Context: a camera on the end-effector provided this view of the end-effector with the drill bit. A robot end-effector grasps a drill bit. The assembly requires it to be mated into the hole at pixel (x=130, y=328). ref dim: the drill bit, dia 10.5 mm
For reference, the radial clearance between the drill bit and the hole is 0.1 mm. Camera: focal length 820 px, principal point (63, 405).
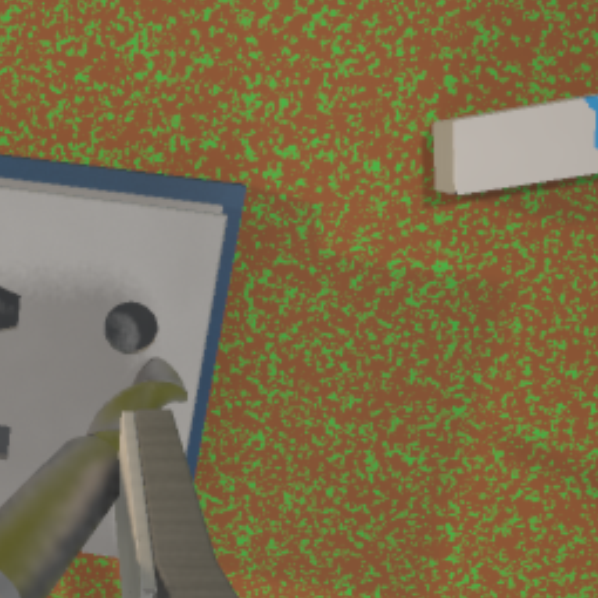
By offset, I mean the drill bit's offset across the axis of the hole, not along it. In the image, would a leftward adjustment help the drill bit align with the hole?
Yes
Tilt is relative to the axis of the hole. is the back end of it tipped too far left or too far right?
left
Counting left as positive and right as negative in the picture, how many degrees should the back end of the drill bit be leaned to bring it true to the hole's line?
-12°
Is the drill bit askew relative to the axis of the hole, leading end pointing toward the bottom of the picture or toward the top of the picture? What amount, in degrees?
0 degrees
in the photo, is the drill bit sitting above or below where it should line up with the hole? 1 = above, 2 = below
2
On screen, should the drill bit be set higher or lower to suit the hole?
higher
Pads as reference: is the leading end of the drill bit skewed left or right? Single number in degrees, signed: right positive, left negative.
21
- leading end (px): (167, 380)
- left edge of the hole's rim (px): (104, 327)
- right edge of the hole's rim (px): (158, 329)
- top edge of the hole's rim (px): (131, 301)
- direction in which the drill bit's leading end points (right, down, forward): [0.34, -0.29, 0.90]
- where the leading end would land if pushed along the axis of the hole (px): (168, 368)
